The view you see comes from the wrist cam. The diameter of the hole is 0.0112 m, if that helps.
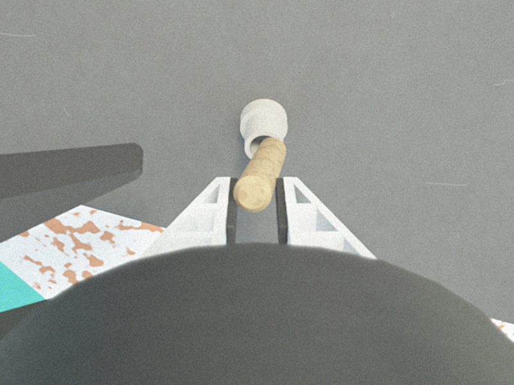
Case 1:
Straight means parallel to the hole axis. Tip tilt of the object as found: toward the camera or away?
As found, the tip is tilted 23° away from the camera.
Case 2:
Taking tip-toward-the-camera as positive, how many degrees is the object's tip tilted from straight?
-23 degrees
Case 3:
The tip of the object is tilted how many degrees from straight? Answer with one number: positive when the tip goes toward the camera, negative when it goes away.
-23°
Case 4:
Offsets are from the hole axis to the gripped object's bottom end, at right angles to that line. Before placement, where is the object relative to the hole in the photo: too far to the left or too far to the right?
It's too far to the right.
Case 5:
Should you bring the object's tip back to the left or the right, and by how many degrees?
The left, 6°
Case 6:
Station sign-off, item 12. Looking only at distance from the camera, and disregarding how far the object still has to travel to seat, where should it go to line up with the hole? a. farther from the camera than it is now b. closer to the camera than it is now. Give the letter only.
a
